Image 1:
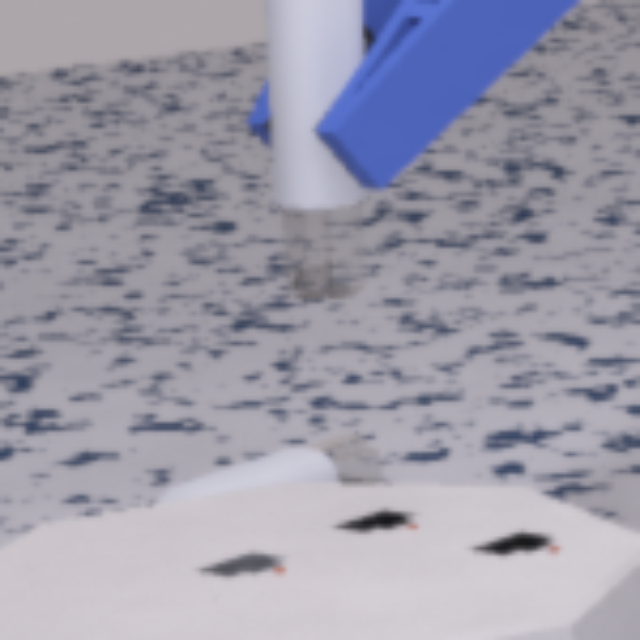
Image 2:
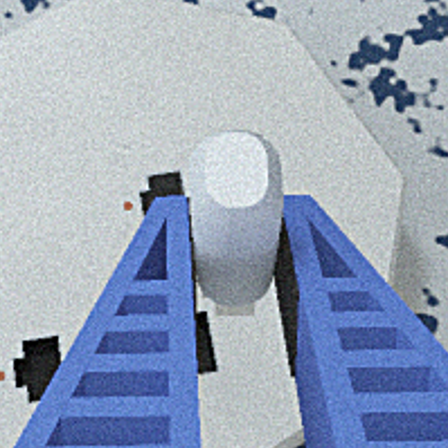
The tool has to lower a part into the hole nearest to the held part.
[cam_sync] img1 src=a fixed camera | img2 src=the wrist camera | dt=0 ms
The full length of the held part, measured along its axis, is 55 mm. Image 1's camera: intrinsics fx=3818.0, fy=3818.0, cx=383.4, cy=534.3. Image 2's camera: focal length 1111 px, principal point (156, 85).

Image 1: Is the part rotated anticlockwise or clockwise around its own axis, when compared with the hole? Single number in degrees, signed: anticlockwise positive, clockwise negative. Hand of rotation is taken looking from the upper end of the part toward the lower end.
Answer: -9
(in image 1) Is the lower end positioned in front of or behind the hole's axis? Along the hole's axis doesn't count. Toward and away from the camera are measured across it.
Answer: behind
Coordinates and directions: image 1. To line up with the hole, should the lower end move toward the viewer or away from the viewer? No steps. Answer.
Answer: toward
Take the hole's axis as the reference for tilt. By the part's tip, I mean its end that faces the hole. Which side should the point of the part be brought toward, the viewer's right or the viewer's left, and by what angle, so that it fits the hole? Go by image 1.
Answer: The viewer's right, 2°
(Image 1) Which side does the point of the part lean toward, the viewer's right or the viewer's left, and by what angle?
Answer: The viewer's left, 2°
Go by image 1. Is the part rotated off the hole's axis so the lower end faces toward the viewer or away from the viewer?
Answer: away
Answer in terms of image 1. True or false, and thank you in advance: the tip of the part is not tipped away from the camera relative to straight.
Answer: False
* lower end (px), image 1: (326, 292)
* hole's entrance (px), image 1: (374, 521)
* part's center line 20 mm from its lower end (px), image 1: (320, 172)
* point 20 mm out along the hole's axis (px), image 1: (366, 403)
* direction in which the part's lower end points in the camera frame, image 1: [0.04, 0.96, 0.27]
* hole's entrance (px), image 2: (194, 343)
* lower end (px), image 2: (233, 282)
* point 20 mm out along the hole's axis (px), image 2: (195, 320)
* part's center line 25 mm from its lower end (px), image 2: (234, 239)
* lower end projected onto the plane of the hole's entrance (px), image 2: (223, 333)
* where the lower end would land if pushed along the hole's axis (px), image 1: (342, 518)
